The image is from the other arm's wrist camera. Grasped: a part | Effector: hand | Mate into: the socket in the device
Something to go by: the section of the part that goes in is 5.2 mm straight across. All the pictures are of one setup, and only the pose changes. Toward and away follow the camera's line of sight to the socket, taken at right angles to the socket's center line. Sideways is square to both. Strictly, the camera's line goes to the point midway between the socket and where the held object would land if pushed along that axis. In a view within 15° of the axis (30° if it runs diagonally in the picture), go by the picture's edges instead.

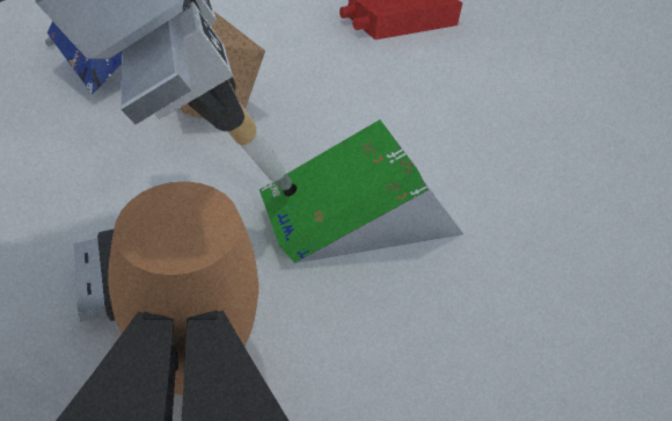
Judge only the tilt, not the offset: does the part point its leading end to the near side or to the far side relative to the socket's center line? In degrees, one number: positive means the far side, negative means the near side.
0.0

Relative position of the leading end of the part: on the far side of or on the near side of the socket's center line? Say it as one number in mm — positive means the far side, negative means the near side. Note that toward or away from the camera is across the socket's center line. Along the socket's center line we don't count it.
0.0
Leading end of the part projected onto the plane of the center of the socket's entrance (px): (290, 190)

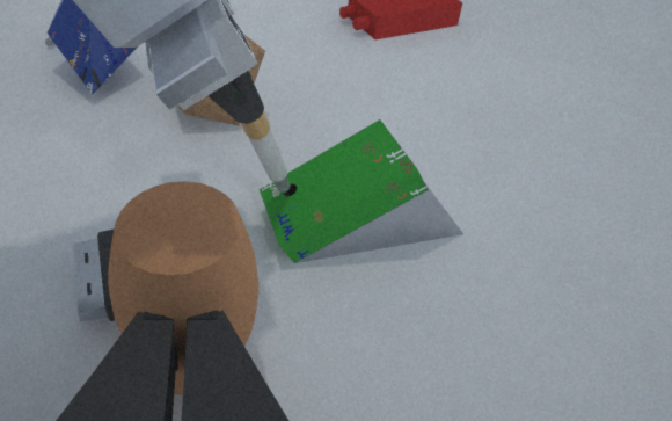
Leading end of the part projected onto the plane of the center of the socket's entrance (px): (287, 191)

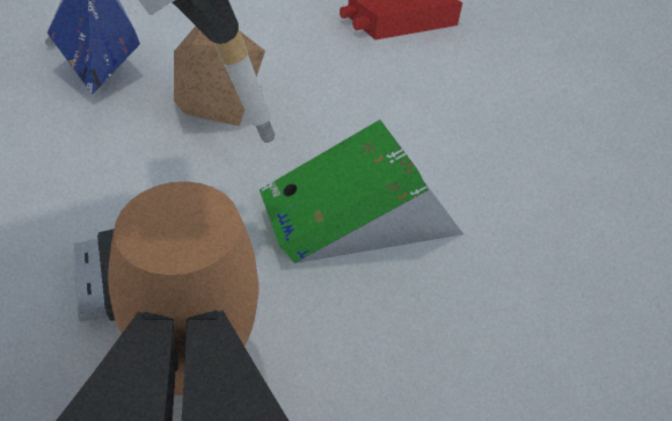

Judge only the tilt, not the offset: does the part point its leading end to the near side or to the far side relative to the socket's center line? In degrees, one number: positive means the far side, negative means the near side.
-11.9
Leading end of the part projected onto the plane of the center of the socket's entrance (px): (302, 184)

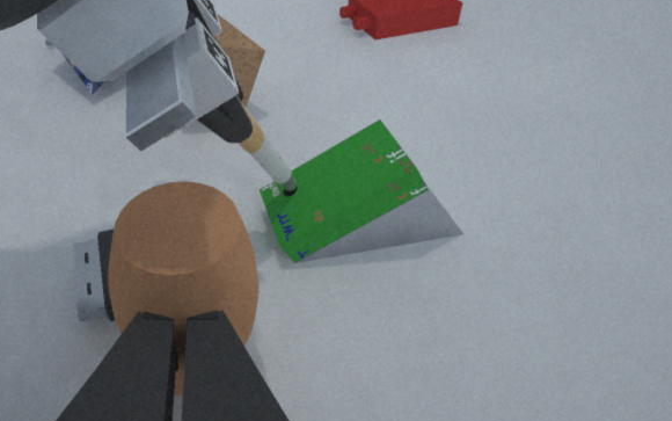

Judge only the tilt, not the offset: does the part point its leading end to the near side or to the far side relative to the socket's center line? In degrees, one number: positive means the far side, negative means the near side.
4.6

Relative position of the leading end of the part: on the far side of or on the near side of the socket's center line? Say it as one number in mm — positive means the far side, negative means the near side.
0.6
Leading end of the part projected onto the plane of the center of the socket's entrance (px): (292, 187)

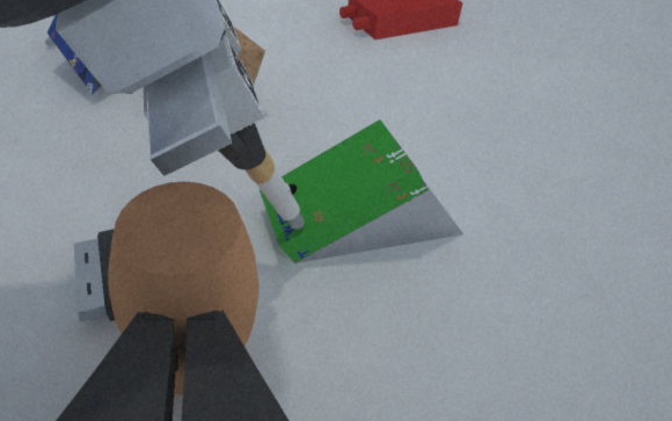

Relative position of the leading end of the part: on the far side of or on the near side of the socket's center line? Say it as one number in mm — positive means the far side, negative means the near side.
-16.4
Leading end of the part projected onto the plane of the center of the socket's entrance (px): (298, 225)

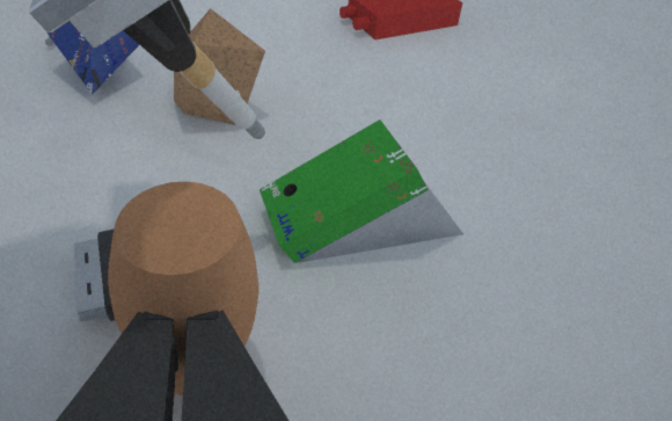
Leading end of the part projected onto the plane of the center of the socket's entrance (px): (297, 184)

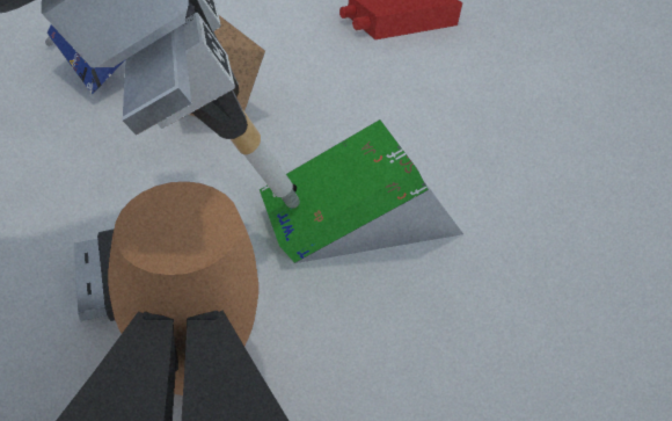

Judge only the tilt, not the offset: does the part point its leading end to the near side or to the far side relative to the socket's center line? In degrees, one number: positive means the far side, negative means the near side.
-8.3

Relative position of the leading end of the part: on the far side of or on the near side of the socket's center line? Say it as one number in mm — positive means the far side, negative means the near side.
-7.7
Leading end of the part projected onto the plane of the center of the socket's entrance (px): (295, 204)

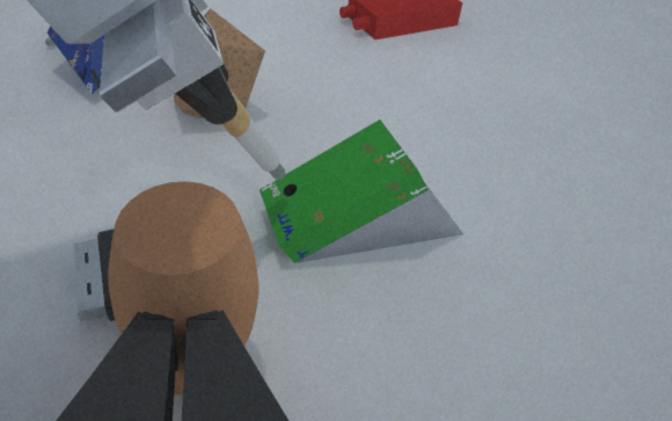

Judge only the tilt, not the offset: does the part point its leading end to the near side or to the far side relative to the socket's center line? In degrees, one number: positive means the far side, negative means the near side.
3.3

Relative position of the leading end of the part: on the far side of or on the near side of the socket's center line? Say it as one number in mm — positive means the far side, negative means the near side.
-2.1
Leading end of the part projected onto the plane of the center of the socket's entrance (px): (293, 192)
